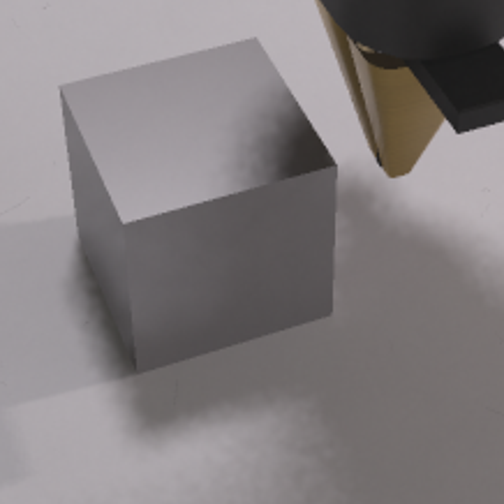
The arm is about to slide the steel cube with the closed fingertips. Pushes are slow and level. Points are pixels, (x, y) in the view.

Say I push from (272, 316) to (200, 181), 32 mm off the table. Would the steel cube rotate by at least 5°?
No
